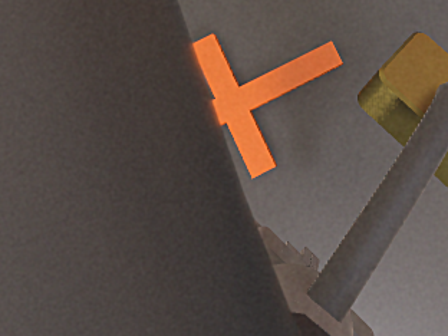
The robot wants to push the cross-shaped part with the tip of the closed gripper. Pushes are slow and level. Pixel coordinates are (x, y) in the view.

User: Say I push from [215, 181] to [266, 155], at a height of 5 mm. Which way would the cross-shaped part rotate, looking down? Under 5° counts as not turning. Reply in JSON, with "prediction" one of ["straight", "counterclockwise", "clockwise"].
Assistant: {"prediction": "counterclockwise"}
